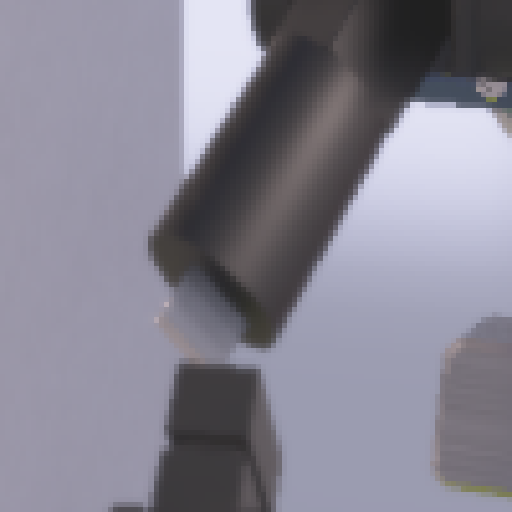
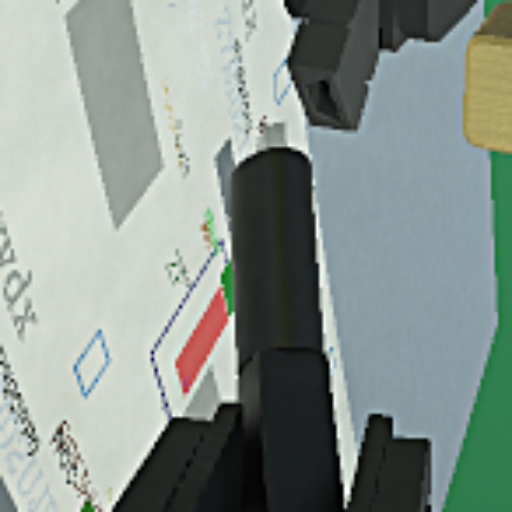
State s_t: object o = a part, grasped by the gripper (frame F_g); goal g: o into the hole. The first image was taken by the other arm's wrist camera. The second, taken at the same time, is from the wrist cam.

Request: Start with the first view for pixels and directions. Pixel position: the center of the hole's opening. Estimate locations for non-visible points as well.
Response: [232, 407]

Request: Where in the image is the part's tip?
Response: [182, 343]

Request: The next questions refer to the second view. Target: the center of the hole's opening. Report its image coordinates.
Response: [321, 102]

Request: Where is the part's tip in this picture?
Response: [268, 136]

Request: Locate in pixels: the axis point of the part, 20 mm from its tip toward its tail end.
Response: [277, 310]

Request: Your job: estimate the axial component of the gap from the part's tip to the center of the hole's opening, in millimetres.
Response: 5.3

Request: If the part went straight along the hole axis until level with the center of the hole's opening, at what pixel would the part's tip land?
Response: [282, 95]

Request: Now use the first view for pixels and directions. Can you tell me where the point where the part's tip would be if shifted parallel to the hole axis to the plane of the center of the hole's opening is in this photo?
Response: [170, 403]

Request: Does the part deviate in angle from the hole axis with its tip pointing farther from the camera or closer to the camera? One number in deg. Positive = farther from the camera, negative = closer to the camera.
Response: 6.5

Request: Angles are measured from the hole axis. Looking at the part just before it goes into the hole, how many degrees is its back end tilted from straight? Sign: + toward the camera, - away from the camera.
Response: +6.5°

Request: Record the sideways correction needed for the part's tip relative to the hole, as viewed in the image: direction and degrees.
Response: Right, 17.5°

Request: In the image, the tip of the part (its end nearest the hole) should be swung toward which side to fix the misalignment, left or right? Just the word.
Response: right

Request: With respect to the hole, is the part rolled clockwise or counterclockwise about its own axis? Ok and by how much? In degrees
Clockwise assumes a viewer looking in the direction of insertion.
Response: 25.9° clockwise

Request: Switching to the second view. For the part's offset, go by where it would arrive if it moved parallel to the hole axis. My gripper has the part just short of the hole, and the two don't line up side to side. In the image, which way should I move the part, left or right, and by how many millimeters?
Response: Right, 4.3 mm

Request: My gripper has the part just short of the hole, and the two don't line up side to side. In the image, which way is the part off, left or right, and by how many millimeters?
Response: Left, 4.3 mm
